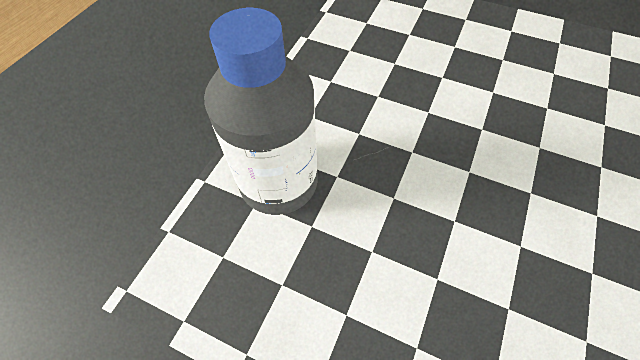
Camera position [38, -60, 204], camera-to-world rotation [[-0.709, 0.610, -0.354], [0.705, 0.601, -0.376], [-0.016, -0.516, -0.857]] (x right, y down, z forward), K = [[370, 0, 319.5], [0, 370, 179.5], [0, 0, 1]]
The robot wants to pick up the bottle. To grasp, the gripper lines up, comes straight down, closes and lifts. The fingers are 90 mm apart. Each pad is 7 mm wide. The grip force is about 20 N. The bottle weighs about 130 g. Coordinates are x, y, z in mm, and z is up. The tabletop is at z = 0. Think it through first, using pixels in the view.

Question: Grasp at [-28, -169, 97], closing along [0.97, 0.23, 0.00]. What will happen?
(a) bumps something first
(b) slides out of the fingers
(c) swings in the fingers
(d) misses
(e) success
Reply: Open fingertips: [180, 131] and [311, 4]
Their height above the table: 97 mm
Way in: clear.
The fingers overlap it by 15 mm from their tips.
Width at the pads: 27 mm
Once gripped, the pads press on it head-on.
Weight: about 130 g
Center of mass: [268, 133], 1 mm horizontally from the middle of where it's gripped
The pads can hold that.
Answer: e
